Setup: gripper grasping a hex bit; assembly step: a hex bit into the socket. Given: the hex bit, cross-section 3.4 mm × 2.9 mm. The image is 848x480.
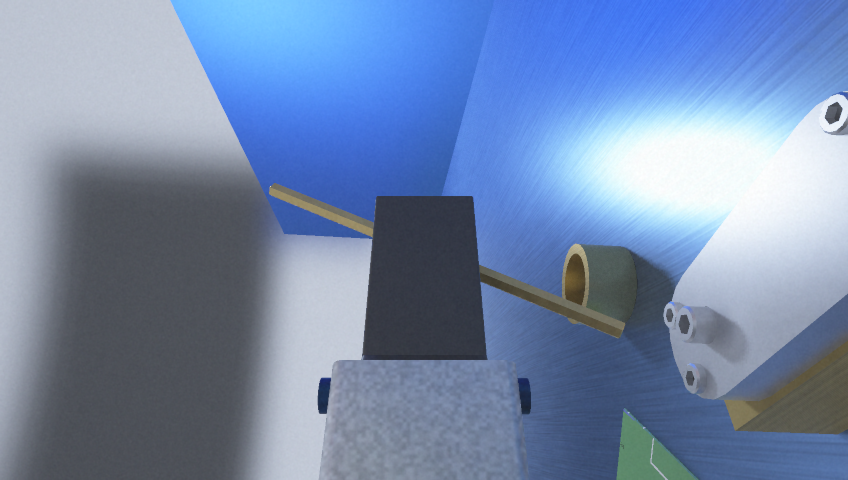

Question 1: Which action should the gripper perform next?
Tilt the hex bit's back end 21° toward the bottom of the picture and 22° to the near side, pivoting on its tip. Shift the hex bit 1.7 mm toward the top of the picture and 2.6 mm to the near side. Then guide it straight in.
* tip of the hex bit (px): [622, 331]
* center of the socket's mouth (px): [684, 324]
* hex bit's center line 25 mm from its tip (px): [495, 279]
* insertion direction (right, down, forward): [1.00, 0.06, 0.06]
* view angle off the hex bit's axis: 89°
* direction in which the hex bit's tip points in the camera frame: [0.87, 0.35, -0.35]
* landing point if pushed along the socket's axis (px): [676, 333]
